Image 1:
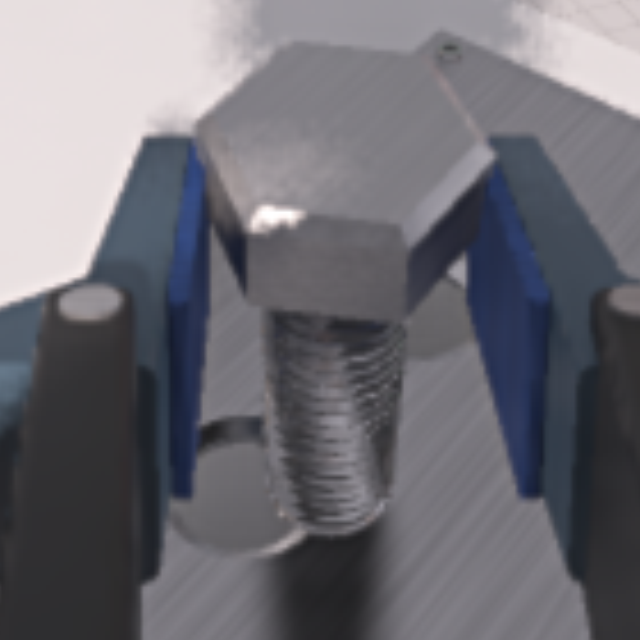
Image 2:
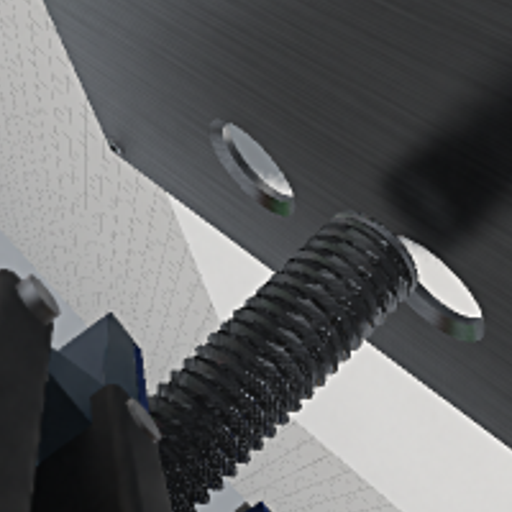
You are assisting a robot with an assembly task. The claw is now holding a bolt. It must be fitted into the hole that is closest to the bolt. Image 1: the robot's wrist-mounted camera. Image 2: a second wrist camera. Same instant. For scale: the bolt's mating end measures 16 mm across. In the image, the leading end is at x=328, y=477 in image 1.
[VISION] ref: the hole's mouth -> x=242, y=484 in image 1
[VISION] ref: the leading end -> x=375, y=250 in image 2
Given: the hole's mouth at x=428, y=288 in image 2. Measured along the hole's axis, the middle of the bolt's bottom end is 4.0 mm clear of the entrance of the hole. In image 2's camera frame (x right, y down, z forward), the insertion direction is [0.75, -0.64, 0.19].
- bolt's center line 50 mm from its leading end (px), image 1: x=340, y=209
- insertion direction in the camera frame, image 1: [0.00, 0.83, 0.55]
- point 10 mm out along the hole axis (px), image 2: x=380, y=332
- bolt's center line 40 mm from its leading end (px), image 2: x=183, y=442
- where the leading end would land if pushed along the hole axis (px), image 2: x=395, y=233
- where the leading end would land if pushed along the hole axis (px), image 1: x=328, y=498
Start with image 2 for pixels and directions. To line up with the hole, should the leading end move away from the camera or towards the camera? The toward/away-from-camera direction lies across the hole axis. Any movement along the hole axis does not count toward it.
away
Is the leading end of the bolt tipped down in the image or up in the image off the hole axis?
up
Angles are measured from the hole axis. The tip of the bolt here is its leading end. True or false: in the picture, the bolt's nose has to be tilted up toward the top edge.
False
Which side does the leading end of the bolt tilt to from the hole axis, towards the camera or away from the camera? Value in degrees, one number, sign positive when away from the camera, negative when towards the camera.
6
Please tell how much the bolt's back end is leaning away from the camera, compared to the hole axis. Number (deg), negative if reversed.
-6
